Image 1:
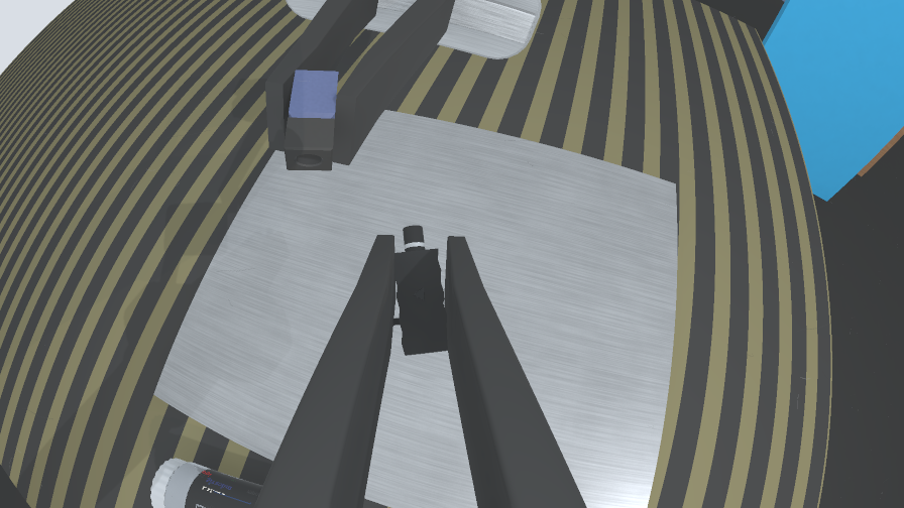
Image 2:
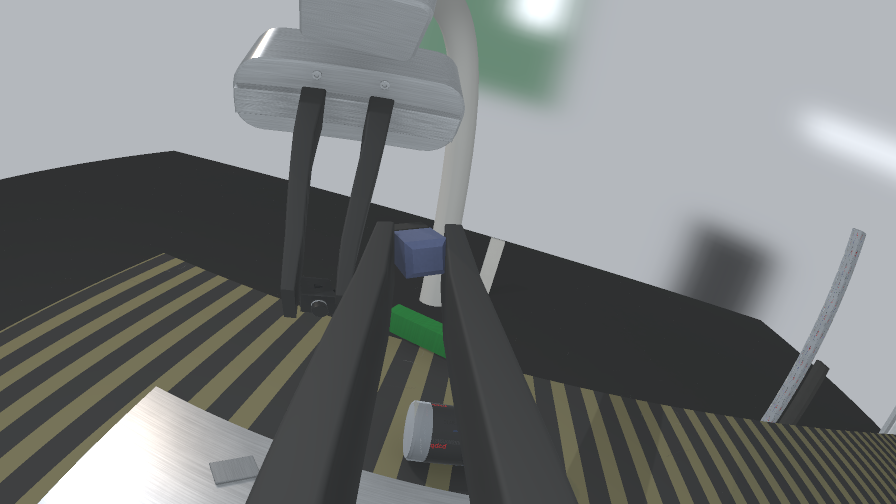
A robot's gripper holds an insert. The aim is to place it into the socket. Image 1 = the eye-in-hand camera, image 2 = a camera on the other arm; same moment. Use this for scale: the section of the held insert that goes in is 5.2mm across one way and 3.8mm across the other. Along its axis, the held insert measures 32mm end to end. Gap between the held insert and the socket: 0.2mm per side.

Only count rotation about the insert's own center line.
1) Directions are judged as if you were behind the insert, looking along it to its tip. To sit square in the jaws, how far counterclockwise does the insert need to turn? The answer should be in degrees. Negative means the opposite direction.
0
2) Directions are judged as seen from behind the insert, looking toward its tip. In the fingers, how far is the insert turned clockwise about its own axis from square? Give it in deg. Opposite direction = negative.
0
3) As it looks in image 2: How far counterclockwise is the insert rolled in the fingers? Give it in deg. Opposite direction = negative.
0
